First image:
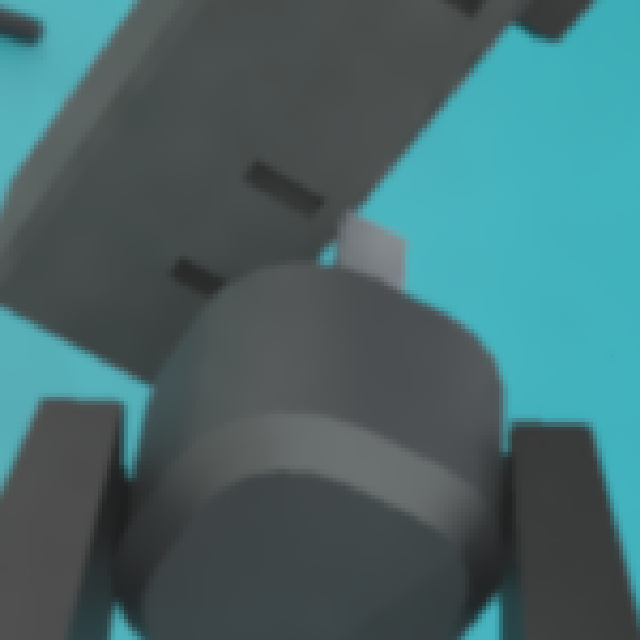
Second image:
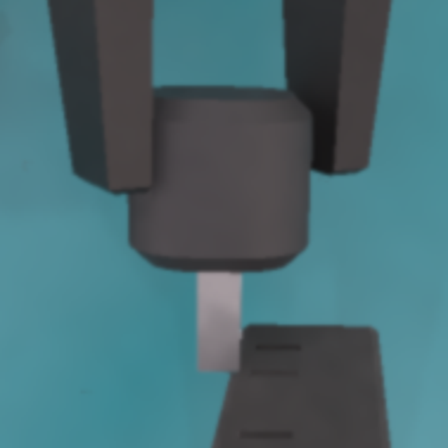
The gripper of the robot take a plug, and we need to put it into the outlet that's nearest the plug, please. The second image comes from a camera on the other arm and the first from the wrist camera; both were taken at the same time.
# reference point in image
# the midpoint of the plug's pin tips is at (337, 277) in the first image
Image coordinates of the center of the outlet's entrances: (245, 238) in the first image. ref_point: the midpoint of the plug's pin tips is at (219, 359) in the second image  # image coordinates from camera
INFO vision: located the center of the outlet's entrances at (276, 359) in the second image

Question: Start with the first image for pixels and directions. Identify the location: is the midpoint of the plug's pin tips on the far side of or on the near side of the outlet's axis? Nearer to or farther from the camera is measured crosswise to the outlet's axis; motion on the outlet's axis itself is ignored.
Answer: far side

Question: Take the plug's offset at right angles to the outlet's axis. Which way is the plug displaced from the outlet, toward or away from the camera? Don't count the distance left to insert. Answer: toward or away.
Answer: away

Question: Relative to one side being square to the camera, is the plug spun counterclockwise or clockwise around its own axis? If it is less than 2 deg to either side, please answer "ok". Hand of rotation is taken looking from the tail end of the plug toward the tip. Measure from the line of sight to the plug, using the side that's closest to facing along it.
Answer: clockwise

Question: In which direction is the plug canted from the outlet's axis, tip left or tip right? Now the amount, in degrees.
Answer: right, 0.9 deg

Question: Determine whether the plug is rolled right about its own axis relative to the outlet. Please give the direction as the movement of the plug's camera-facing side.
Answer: no

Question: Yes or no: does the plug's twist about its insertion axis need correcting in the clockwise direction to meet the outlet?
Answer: Yes

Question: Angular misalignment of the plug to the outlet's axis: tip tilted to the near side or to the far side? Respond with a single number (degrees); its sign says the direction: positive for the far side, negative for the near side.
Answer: -0.5

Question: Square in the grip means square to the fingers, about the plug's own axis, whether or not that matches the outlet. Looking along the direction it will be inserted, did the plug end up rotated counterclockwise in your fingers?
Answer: No

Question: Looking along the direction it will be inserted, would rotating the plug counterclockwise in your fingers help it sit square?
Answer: Yes
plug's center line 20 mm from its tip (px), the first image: (323, 414)
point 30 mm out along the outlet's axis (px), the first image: (215, 449)
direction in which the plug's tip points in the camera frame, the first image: [0.04, -0.55, 0.84]
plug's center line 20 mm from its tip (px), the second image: (219, 236)
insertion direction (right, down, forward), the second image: [-0.02, 0.96, 0.29]
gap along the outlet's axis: 0 mm
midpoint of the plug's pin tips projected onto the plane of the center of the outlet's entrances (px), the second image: (219, 362)
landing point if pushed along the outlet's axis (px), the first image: (337, 274)
